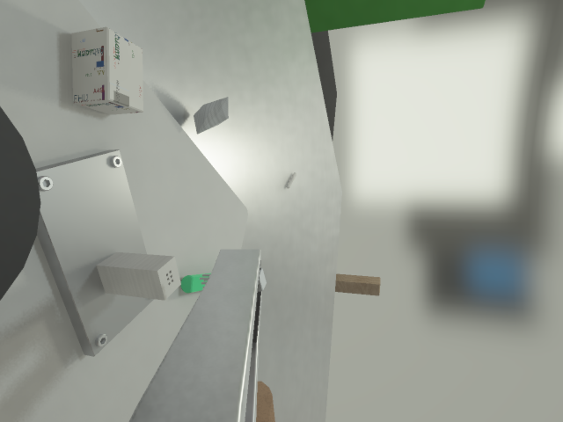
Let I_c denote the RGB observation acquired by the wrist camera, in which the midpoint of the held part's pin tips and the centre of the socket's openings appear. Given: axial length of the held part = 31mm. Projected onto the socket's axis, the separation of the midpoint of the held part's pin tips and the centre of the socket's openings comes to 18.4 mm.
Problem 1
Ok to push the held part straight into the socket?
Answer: No. Swing the held part's tail end 6.5° down in the image and 2.5° away from the camera, pivoting on its tip. Turn it 2.3° clockwise, as seen from its tail end. Then slide it straight in.

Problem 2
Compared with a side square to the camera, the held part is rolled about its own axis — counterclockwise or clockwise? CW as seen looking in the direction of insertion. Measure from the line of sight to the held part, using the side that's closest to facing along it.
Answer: Counterclockwise
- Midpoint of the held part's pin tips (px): (202, 281)
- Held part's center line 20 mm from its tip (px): (240, 280)
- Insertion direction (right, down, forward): [-0.96, -0.02, 0.29]
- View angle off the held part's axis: 58.0°
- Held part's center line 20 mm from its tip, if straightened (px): (241, 285)
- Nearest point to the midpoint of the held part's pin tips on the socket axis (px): (202, 281)
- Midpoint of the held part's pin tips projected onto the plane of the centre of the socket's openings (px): (169, 278)
